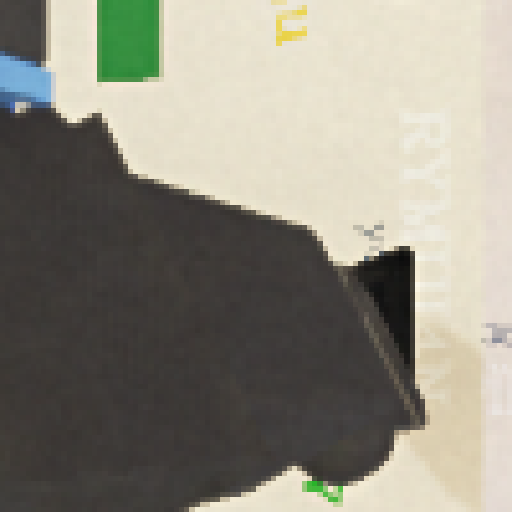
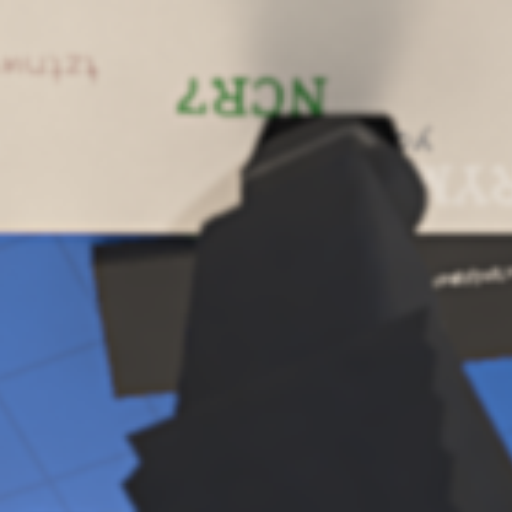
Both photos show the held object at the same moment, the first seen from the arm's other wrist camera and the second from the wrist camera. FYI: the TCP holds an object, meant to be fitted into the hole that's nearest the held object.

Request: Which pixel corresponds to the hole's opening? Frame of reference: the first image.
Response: [377, 337]
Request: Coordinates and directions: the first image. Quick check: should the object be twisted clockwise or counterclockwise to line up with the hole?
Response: clockwise
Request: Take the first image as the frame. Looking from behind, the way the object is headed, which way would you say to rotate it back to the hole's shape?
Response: Clockwise.
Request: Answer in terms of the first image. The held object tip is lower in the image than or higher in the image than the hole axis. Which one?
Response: lower
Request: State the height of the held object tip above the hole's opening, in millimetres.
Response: 0.3
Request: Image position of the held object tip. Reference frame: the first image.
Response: [376, 360]
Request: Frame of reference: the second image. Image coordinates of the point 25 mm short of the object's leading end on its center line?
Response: [318, 284]
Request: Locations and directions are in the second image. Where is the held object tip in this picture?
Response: [308, 146]
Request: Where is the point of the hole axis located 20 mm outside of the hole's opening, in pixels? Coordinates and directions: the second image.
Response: [344, 252]
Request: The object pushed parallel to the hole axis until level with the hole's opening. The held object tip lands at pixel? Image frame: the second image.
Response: [307, 144]
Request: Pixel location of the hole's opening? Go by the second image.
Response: [328, 144]
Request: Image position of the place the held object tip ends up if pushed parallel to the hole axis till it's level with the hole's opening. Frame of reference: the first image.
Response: [377, 360]
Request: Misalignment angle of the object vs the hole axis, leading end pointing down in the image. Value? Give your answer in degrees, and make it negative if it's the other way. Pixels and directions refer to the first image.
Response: -1.3
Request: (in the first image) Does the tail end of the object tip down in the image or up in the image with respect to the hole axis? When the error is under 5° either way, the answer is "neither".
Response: neither
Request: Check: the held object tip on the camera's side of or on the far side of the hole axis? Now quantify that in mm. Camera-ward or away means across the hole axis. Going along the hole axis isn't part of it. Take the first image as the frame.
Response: 0.2 mm to the camera's side
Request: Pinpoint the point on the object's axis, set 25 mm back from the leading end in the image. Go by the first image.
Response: [247, 360]
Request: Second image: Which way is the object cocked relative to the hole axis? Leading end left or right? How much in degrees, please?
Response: 1.3° right
